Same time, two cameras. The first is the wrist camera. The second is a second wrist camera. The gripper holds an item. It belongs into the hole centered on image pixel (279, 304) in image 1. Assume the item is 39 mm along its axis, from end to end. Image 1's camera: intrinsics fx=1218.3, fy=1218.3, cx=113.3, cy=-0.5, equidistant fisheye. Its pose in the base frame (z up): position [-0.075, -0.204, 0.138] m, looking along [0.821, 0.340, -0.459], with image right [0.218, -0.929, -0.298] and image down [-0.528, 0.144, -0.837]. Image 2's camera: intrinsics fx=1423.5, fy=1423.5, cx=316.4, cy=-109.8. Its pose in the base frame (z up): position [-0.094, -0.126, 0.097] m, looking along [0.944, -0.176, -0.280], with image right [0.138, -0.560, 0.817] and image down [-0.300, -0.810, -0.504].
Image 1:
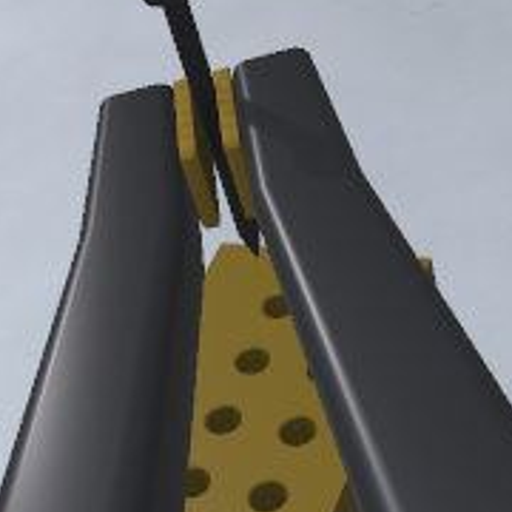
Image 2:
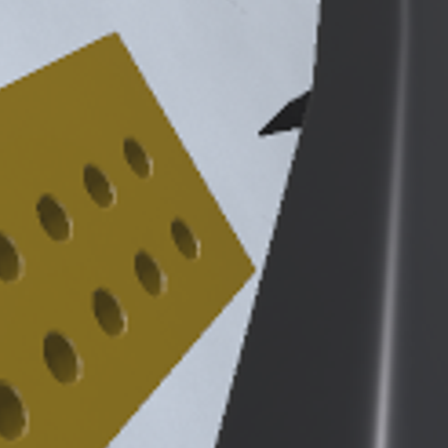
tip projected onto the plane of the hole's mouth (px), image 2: (129, 208)
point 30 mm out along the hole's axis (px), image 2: (372, 22)
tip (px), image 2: (259, 134)

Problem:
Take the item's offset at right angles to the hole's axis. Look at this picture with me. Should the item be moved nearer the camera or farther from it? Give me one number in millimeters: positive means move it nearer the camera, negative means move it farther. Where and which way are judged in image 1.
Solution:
-8 mm

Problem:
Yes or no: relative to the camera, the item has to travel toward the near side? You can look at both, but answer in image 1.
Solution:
No
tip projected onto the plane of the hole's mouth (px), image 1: (286, 346)
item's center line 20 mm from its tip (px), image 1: (215, 126)
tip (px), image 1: (257, 256)
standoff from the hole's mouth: 16 mm
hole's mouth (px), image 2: (138, 157)
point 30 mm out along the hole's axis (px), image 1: (224, 130)
